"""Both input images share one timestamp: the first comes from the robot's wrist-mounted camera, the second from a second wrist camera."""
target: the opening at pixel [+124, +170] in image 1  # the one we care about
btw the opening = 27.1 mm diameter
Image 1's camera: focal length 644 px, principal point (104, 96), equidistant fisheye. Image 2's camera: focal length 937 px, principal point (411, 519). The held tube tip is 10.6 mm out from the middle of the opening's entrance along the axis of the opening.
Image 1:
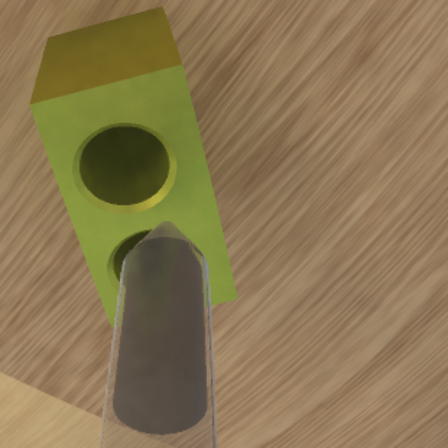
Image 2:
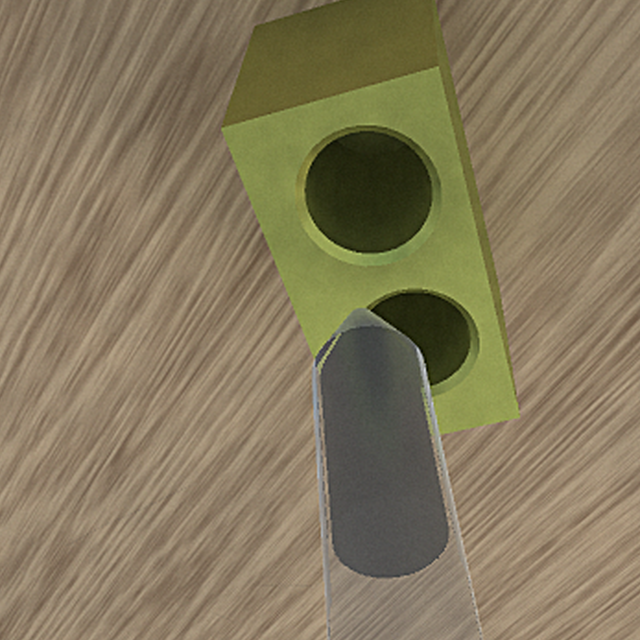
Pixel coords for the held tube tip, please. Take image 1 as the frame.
(166, 229)
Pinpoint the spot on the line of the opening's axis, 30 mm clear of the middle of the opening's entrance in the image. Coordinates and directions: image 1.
(127, 226)
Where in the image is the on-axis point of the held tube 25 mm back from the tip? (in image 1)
(164, 282)
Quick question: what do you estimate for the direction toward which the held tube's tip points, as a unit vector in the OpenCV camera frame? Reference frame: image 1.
[0.10, -0.38, 0.92]
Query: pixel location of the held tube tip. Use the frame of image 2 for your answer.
(361, 319)
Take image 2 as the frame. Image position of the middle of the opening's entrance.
(414, 346)
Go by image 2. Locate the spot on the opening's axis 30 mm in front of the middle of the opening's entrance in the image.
(416, 425)
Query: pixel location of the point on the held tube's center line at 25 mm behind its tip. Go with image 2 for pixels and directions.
(370, 386)
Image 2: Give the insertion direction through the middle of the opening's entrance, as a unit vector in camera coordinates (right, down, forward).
[-0.02, -0.69, 0.72]
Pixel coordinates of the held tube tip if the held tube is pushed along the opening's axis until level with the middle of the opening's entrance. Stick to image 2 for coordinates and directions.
(362, 294)
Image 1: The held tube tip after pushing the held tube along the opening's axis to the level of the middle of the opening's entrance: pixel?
(163, 209)
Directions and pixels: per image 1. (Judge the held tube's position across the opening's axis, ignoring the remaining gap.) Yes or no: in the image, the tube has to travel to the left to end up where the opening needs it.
Yes
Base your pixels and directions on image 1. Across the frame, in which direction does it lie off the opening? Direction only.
right
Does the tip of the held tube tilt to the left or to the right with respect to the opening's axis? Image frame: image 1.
Right
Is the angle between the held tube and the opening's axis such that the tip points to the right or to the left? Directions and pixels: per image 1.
Right
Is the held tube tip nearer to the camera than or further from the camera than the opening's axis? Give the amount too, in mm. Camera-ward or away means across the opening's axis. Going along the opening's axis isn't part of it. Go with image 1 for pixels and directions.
15.4 mm further
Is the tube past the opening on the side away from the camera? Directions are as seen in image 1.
Yes
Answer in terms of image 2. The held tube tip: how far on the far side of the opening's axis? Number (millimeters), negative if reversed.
-14.0
